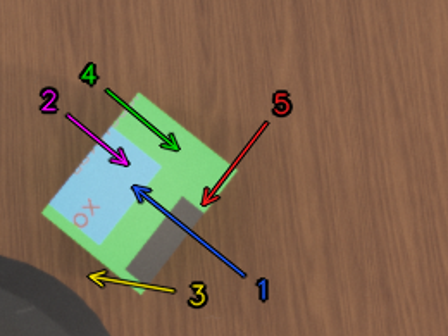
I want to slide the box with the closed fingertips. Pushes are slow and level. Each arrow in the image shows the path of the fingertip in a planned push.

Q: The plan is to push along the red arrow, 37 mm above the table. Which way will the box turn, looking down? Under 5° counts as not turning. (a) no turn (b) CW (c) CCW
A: b
